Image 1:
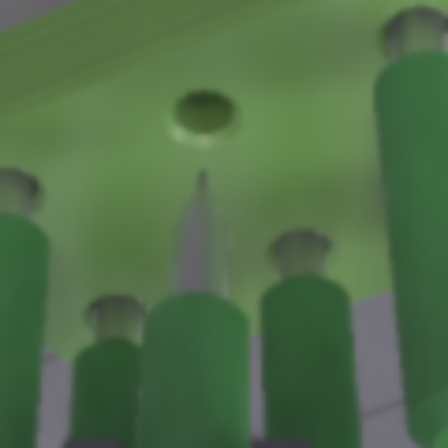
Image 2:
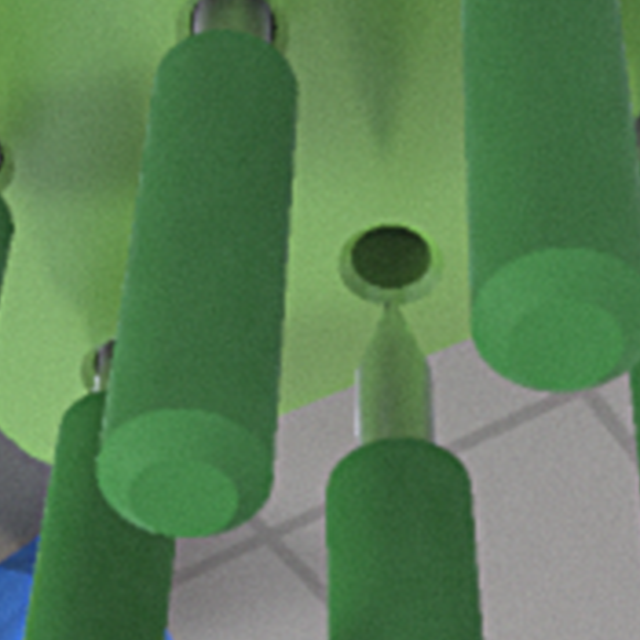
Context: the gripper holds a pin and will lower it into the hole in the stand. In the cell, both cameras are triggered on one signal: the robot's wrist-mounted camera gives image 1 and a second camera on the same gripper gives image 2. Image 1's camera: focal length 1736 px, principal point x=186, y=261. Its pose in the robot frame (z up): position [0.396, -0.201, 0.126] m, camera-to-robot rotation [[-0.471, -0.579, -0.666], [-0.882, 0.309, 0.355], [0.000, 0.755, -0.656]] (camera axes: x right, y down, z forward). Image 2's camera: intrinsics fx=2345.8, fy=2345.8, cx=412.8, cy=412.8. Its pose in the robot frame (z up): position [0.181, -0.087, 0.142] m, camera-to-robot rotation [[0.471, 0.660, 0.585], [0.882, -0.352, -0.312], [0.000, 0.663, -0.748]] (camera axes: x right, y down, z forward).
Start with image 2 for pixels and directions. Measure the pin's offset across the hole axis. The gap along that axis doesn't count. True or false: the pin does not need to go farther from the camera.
False
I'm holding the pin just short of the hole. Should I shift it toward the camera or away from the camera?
I should shift it away from the camera.
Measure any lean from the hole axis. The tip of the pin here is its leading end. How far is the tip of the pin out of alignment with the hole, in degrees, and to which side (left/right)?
2 degrees, left
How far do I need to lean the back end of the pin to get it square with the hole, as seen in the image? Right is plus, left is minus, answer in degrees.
-2°
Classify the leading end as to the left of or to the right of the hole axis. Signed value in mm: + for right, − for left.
0.0
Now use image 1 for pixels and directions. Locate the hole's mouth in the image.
x=203, y=119
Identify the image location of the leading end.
x=203, y=171
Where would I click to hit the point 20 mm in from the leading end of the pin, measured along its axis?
x=197, y=320
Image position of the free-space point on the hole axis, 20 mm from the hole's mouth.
x=204, y=262
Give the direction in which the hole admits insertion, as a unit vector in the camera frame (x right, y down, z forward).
[0.00, -0.75, 0.66]
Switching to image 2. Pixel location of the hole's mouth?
x=390, y=264
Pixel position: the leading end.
x=391, y=304
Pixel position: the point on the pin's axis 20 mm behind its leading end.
x=398, y=482
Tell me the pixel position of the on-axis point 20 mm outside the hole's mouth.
x=389, y=433
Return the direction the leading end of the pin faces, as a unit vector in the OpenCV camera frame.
[-0.03, -0.67, 0.74]
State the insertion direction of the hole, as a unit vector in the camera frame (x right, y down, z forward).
[0.00, -0.66, 0.75]
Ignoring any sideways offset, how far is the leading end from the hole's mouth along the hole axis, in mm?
6.5 mm
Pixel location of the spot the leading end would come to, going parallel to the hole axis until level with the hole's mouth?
x=391, y=252
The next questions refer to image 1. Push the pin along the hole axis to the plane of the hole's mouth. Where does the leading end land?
x=202, y=127
